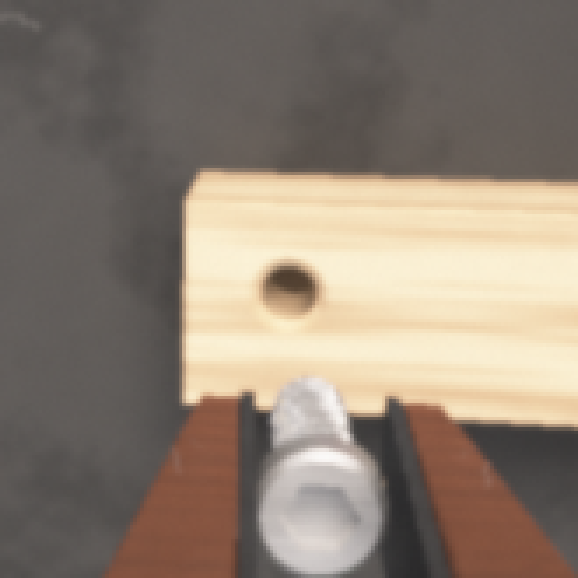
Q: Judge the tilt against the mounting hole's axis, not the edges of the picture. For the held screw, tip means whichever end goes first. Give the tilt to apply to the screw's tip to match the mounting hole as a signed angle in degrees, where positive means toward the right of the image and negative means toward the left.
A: +5°

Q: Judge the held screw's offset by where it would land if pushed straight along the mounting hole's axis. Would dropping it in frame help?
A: Yes

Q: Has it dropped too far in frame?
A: No

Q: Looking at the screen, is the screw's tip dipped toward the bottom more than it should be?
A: Yes

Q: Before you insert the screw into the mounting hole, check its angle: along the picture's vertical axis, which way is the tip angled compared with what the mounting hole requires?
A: Down

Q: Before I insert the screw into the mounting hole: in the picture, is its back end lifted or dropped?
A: Lifted

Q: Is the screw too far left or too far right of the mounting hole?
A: right

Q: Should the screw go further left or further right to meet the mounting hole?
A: left

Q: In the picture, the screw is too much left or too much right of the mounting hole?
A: Too much right
